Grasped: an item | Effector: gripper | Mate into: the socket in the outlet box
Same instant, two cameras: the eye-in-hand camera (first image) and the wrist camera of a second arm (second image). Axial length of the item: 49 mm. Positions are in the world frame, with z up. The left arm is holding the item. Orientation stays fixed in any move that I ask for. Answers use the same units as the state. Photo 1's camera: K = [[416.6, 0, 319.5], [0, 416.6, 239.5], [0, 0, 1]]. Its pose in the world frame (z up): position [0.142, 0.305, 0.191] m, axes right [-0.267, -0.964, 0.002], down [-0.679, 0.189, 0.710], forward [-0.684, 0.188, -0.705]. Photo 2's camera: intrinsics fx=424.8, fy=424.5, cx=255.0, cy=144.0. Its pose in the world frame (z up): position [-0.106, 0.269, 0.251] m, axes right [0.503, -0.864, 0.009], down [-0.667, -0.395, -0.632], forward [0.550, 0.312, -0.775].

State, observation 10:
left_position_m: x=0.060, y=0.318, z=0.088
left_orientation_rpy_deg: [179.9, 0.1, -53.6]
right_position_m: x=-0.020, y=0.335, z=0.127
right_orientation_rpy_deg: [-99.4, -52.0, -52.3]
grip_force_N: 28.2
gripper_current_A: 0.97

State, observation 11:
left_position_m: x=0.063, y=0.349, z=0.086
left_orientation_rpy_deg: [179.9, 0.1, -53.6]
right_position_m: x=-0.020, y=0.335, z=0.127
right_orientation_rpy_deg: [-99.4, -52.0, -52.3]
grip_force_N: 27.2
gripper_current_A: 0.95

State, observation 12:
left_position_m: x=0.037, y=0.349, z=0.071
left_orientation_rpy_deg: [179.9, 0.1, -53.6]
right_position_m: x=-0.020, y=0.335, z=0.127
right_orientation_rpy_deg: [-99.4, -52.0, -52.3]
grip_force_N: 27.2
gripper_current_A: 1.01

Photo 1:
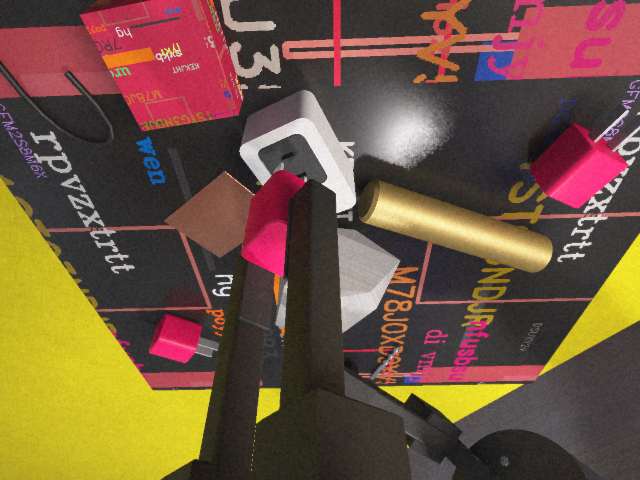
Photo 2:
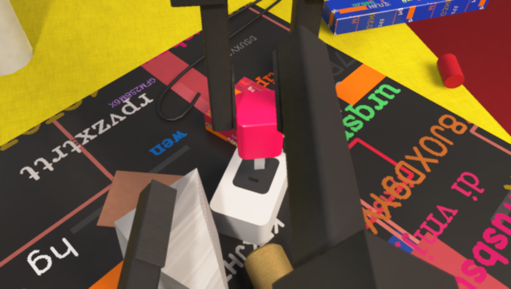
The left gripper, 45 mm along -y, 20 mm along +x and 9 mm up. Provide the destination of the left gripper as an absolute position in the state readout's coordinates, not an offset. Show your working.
Now at x=0.037, y=0.349, z=0.071
Move by x=0.020, y=-0.045, z=0.009
x: 0.037 + 0.020 = 0.057
y: 0.349 - 0.045 = 0.304
z: 0.071 + 0.009 = 0.080
Final answer: x=0.057, y=0.304, z=0.080
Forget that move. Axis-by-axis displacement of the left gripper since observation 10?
x=-0.023, y=0.031, z=-0.017
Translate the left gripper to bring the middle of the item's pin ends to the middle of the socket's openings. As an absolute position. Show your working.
Now at x=0.037, y=0.349, z=0.071
Move by x=-0.002, y=0.000, z=-0.009
x: 0.037 - 0.002 = 0.035
y: 0.349 + 0.000 = 0.349
z: 0.071 - 0.009 = 0.062
Final answer: x=0.035, y=0.349, z=0.062
